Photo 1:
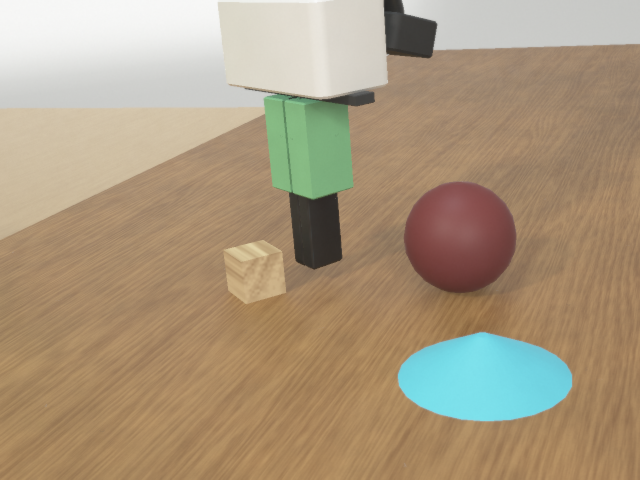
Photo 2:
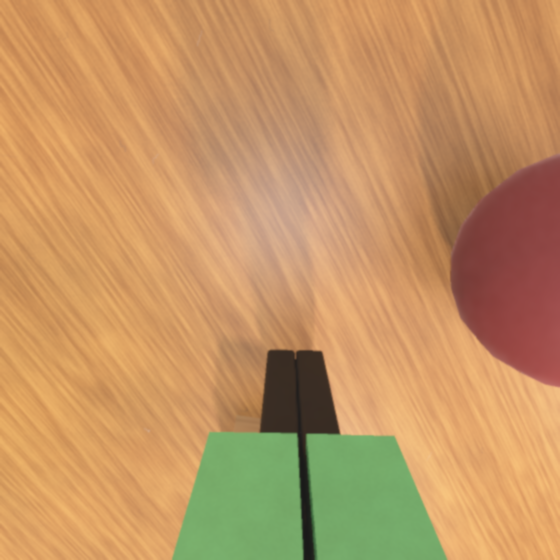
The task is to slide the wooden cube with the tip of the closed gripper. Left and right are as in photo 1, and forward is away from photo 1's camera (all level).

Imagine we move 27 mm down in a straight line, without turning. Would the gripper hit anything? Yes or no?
Yes
